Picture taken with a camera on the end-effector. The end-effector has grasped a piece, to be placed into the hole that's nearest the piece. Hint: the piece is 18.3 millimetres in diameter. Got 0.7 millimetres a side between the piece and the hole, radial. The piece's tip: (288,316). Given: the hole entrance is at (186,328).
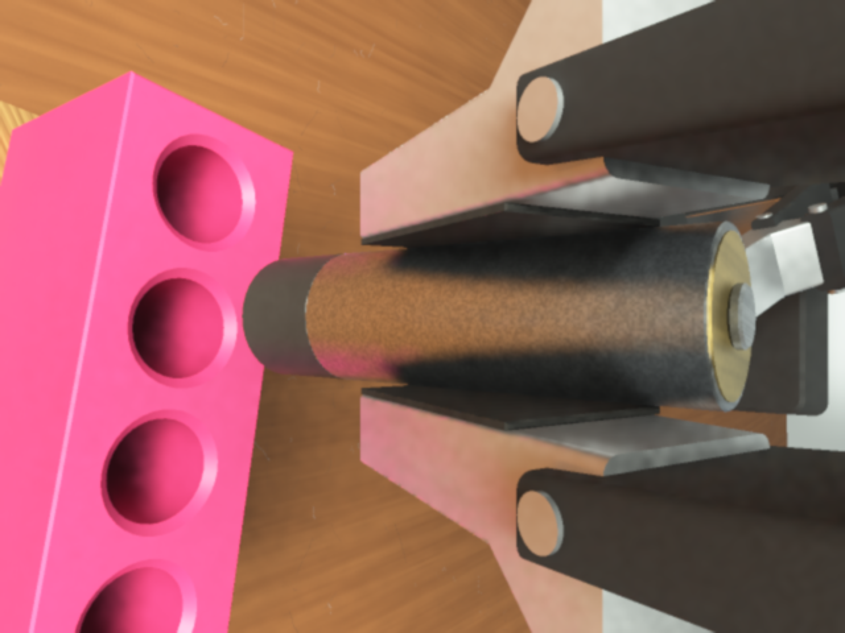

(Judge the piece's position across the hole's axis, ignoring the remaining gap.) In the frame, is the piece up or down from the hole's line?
It's up from the line in the frame.
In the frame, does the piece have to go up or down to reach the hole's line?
It has to go down in the frame.
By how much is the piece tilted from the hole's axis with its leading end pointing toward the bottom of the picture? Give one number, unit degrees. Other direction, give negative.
-1
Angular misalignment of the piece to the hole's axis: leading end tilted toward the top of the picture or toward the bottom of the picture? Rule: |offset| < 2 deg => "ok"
ok
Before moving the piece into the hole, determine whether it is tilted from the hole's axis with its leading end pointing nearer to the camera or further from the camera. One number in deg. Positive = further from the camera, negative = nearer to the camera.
0
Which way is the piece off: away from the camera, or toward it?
toward
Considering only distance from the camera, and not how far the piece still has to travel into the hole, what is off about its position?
It is too close to the camera
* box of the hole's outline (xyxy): [137, 277, 229, 378]
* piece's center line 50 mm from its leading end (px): (586,316)
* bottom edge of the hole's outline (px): (187,378)
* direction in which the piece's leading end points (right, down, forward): [-0.79, 0.00, 0.62]
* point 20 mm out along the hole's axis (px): (250,327)
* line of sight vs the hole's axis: 32 deg
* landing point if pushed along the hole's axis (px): (174,319)
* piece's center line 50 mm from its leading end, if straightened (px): (587,308)
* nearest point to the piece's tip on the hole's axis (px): (301,326)
